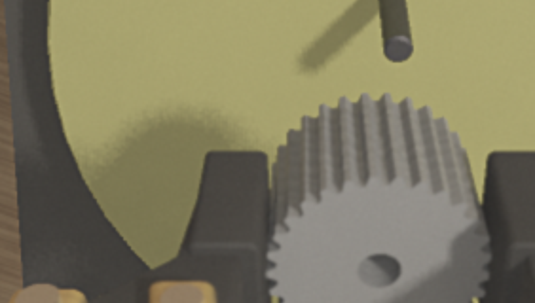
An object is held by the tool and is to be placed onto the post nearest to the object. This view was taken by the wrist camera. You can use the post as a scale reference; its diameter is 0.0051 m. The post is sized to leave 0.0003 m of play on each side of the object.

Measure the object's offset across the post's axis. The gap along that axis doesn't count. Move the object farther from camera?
No
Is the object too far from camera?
Yes
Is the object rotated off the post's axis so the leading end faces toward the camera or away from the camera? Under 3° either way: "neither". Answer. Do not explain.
neither
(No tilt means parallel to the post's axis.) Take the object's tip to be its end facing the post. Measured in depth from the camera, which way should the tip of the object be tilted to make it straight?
Toward the camera
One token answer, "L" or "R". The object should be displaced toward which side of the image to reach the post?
R
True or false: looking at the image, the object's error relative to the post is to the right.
False
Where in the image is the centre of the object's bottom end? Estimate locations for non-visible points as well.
(370, 179)
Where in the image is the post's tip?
(398, 50)
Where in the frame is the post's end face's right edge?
(410, 49)
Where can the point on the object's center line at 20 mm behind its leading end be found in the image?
(379, 265)
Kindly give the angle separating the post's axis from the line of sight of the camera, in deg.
29°
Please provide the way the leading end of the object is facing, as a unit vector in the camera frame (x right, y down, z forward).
[-0.03, -0.57, 0.82]
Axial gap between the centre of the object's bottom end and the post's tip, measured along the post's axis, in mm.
30 mm
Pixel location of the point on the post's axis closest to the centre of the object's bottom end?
(411, 153)
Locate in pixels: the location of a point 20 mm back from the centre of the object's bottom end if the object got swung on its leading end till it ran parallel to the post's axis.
(376, 270)
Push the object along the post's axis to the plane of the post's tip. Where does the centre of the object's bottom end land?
(363, 74)
